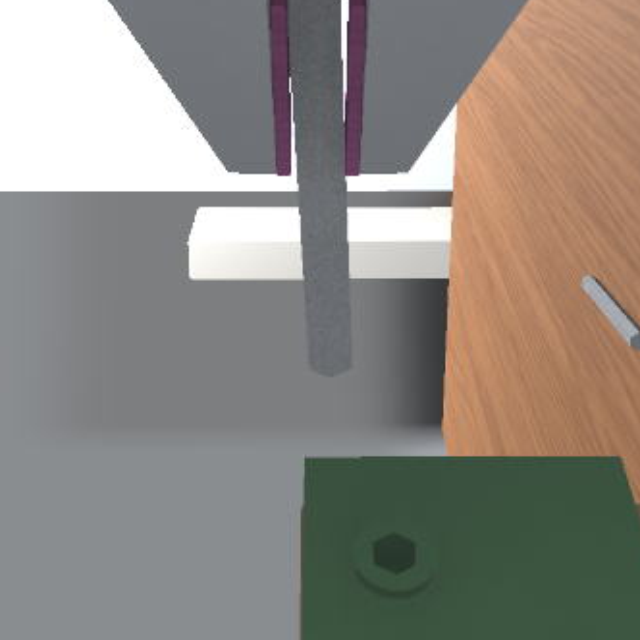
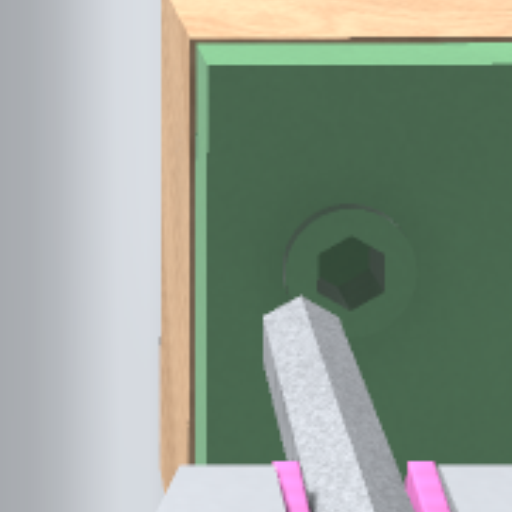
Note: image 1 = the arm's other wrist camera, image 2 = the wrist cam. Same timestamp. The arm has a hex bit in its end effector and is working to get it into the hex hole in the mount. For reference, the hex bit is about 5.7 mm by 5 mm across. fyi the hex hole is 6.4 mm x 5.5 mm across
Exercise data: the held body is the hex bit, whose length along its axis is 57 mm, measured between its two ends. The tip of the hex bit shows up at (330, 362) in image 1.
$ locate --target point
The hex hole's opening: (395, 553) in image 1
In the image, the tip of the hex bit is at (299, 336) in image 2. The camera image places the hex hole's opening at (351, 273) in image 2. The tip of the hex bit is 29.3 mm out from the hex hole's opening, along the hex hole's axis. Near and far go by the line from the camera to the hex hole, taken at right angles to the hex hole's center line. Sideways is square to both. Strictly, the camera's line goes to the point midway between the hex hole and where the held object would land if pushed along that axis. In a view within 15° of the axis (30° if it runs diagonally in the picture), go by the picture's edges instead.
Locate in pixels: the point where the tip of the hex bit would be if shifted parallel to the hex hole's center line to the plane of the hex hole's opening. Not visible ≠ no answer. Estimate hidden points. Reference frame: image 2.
(249, 223)

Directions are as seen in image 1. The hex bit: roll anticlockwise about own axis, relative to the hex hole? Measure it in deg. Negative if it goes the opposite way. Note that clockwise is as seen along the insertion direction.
0

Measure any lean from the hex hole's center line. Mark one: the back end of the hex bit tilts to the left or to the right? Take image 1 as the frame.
left

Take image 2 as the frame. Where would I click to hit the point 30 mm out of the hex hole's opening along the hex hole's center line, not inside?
(427, 401)

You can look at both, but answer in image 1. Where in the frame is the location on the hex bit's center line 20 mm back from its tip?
(324, 223)

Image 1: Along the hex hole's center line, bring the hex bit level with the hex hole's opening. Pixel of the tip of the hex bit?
(329, 525)

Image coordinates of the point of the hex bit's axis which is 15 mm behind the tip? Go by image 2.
(325, 418)

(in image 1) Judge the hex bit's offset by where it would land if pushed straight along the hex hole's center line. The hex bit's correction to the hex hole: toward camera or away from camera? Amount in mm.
Toward camera, 3.7 mm.

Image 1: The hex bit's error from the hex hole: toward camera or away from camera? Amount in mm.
Away from camera, 3.7 mm.

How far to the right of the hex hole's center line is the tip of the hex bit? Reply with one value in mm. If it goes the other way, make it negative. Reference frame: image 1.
-8.7

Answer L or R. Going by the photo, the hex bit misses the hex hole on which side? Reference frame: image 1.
L
